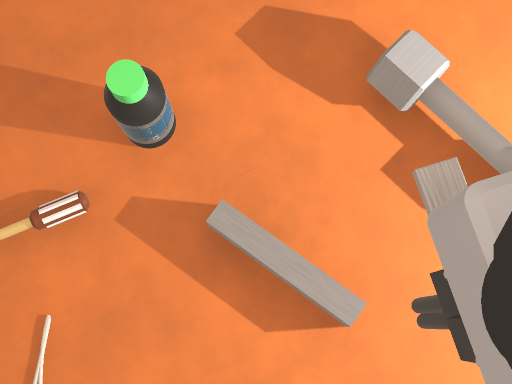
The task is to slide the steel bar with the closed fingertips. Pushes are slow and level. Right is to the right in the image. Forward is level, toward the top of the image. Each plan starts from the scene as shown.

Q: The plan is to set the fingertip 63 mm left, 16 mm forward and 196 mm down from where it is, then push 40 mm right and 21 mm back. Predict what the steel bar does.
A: It slides along with almost no turn.

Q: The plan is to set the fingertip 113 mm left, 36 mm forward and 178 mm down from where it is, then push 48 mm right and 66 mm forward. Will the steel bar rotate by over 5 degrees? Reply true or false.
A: true

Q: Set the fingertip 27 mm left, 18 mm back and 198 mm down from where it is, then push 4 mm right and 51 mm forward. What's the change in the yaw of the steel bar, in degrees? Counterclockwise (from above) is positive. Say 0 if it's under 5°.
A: 26

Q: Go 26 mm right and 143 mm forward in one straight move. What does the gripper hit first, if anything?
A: Nothing

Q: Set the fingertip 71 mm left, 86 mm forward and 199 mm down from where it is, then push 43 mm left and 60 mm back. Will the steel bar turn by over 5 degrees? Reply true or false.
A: true

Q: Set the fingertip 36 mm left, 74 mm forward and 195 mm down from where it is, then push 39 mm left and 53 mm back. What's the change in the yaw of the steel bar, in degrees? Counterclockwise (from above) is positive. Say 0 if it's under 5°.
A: -32

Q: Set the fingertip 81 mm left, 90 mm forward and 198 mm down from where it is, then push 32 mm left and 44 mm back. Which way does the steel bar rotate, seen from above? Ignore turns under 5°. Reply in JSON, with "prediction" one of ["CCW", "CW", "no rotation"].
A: {"prediction": "CCW"}

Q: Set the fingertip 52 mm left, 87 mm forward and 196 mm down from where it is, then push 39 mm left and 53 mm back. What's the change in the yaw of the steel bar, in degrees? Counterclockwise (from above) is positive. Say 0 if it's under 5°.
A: 31
